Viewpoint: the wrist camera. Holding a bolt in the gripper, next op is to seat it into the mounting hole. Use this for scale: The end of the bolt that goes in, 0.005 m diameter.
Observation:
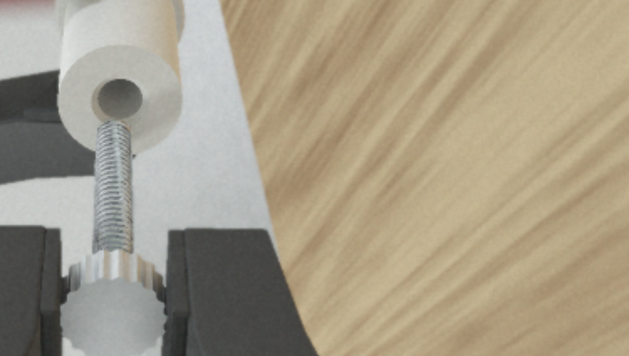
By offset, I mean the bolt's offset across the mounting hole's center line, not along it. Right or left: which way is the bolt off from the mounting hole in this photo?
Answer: It's off to the left.
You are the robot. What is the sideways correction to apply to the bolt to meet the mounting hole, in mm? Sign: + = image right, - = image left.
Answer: +0.8 mm
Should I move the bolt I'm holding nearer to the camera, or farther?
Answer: I should move it nearer.
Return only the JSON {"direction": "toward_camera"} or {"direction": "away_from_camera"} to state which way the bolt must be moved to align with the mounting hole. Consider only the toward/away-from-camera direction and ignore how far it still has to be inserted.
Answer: {"direction": "toward_camera"}
